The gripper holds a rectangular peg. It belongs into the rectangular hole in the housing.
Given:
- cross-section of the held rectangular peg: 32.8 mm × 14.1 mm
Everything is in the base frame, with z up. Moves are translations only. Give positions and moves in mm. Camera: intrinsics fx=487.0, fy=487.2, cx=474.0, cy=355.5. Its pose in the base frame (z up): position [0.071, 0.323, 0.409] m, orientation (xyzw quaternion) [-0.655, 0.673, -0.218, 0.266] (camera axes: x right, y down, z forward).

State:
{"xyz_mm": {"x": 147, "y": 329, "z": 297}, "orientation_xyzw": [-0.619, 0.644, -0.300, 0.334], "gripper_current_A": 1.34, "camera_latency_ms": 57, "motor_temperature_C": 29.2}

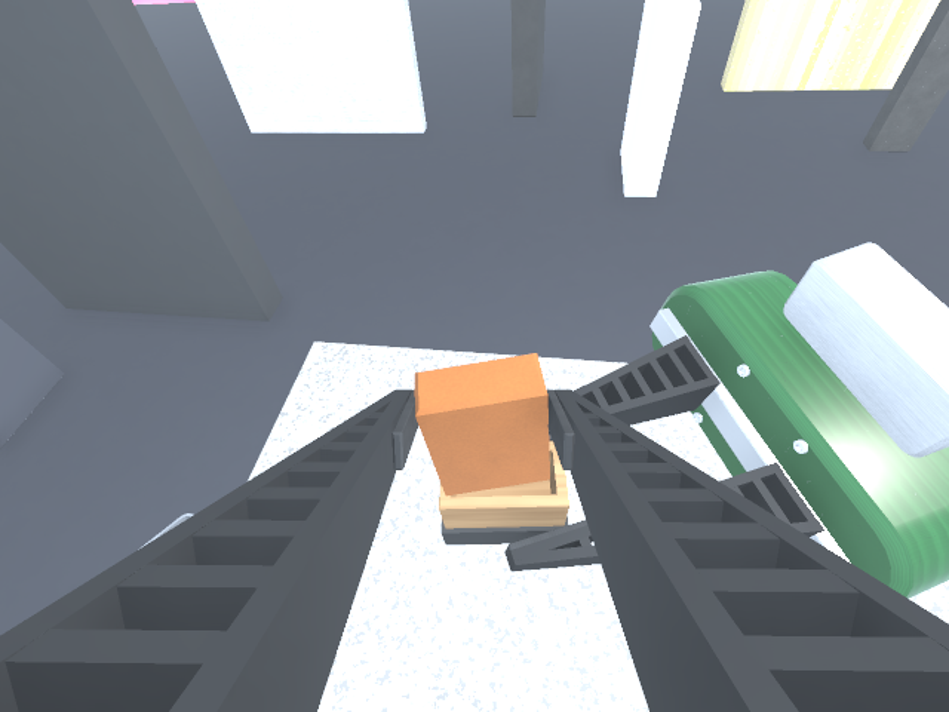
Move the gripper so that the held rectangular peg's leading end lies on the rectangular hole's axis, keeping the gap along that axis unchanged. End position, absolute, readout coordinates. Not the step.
{"x": 147, "y": 327, "z": 297}

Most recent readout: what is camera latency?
57 ms

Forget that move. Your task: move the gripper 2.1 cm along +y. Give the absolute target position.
{"x": 147, "y": 350, "z": 297}
